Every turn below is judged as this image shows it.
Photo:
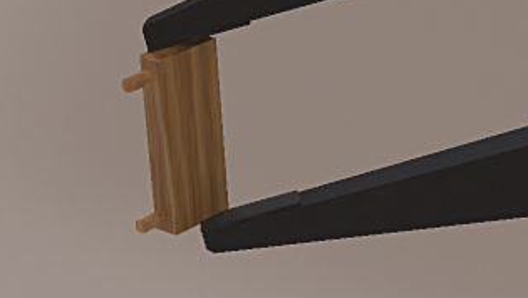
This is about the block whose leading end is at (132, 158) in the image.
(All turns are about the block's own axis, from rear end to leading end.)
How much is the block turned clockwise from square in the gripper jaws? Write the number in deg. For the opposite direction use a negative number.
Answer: 15.9
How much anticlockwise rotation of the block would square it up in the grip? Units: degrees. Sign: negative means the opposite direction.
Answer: 15.9
